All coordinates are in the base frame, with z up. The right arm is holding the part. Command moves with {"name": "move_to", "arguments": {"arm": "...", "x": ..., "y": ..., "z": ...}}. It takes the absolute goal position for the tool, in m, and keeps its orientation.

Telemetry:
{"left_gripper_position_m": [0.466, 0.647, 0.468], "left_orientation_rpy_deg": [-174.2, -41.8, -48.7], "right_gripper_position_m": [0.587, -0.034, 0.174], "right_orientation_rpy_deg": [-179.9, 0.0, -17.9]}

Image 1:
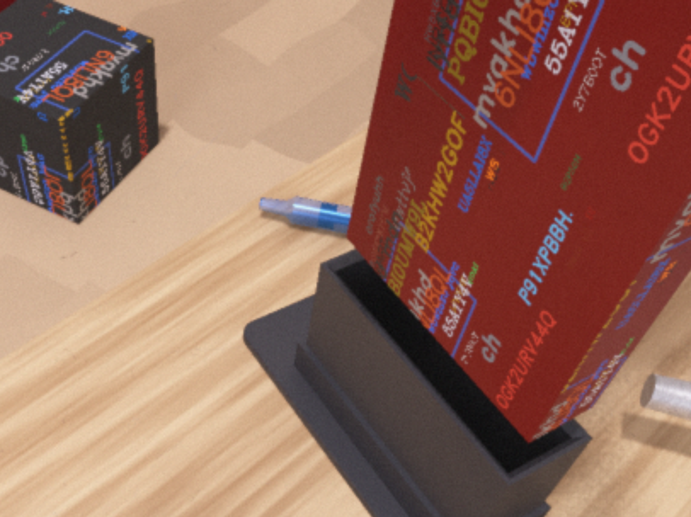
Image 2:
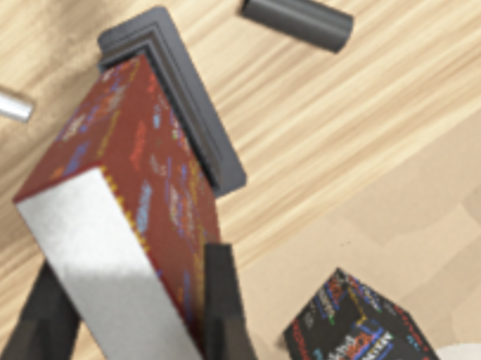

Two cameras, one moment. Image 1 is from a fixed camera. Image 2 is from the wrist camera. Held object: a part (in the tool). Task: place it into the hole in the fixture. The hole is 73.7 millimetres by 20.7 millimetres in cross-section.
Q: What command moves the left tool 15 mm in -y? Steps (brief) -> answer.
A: Now at [0.466, 0.647, 0.468]
Move by [0.000, -0.015, 0.000]
x: 0.466 + 0.000 = 0.466
y: 0.647 - 0.015 = 0.632
z: 0.468 + 0.000 = 0.468
=> {"name": "move_to", "arguments": {"arm": "left", "x": 0.466, "y": 0.632, "z": 0.468}}
